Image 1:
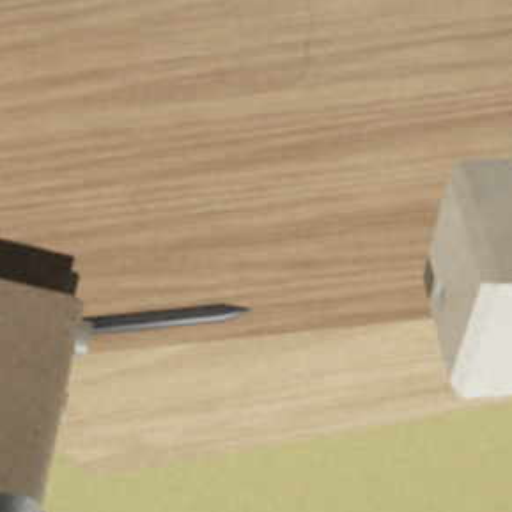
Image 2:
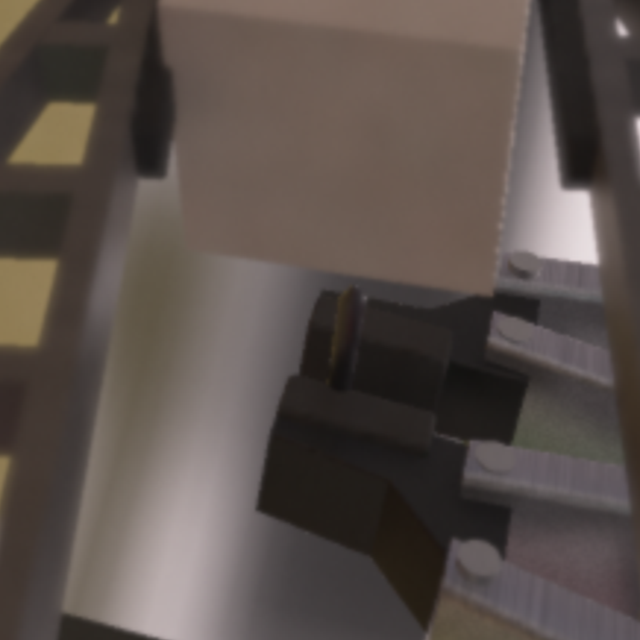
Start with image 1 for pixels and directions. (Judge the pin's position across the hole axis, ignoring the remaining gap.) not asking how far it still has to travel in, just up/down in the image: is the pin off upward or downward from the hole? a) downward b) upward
a

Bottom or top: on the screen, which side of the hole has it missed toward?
bottom

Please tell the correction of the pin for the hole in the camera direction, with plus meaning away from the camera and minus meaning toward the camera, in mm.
-2 mm

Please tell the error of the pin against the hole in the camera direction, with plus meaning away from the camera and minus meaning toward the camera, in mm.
+2 mm

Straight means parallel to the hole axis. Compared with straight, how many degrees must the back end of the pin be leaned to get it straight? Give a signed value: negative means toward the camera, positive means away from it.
-13°

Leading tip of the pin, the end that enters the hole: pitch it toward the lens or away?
Away

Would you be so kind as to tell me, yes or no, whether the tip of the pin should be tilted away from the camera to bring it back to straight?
Yes

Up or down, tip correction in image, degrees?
Down 3°

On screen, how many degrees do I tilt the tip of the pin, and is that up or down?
3°, down

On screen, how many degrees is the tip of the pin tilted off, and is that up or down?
3°, up
